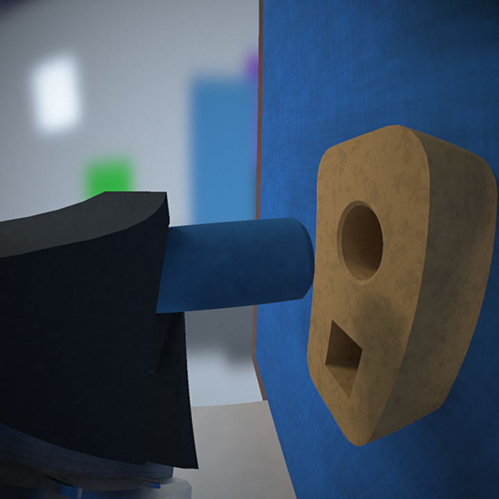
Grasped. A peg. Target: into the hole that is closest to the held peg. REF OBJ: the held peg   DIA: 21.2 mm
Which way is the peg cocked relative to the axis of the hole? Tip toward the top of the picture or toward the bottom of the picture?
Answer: up

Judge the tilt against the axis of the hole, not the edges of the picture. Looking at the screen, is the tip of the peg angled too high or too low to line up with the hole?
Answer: Too high

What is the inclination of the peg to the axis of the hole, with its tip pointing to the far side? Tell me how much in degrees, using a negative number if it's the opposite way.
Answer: -2

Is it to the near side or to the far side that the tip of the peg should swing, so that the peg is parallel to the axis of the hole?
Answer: far side

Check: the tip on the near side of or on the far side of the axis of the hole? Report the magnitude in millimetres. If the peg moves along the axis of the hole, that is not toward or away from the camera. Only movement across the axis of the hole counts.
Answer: 0 mm
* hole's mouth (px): (356, 243)
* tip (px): (302, 257)
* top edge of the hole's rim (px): (354, 205)
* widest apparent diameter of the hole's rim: 76 px
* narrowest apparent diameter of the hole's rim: 41 px
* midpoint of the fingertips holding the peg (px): (148, 254)
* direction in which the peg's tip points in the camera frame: [0.99, -0.09, 0.12]
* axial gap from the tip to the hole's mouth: 17 mm
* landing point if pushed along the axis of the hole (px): (356, 254)
